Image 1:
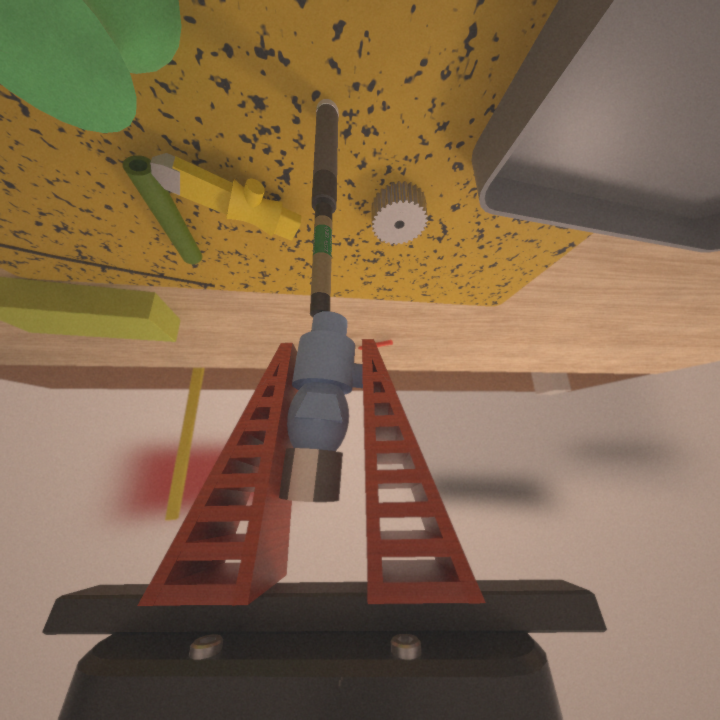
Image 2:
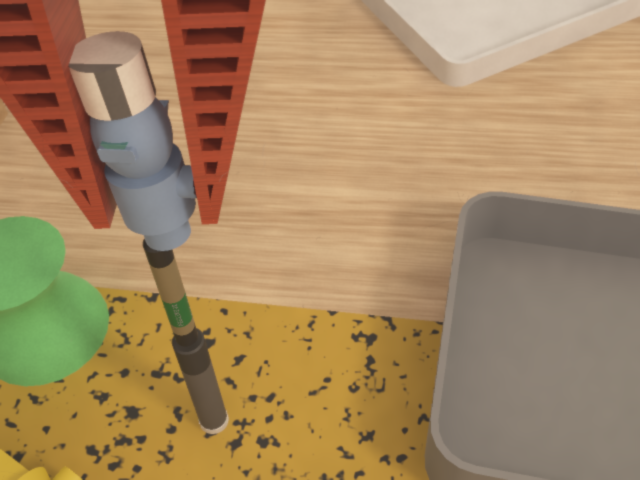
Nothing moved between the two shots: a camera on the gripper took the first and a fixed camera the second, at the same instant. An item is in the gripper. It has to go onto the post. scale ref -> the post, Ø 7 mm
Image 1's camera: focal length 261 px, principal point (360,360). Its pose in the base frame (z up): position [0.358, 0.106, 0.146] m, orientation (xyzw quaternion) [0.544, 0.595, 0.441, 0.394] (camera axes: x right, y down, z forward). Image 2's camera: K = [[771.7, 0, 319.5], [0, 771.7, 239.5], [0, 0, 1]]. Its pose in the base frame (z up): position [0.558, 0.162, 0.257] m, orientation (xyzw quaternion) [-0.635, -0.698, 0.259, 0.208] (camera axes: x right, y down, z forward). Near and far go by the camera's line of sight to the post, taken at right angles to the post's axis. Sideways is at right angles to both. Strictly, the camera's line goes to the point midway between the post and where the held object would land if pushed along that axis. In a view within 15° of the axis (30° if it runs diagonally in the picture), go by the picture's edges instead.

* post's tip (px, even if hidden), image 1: (319,318)
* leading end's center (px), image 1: (330,320)
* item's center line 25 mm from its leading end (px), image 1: (322,391)
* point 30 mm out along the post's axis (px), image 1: (316,407)
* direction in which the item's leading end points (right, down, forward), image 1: [0.06, -0.92, 0.39]
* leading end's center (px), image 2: (168,234)
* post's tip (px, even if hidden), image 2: (154,238)
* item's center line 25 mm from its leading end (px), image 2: (141,159)
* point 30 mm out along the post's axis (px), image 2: (127,154)
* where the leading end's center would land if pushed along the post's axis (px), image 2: (169,236)
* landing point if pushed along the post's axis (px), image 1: (330,318)
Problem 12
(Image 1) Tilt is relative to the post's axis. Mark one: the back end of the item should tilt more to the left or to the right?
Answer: right
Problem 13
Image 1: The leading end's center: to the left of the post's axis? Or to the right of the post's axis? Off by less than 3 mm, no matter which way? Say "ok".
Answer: right
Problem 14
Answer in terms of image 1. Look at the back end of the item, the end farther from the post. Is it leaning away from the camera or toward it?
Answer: Toward it
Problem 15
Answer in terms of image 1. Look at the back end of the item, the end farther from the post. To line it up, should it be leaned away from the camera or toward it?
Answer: Away
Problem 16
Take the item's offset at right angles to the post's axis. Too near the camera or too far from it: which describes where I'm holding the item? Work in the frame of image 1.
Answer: Too near the camera.
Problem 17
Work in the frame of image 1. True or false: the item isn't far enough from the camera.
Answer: True
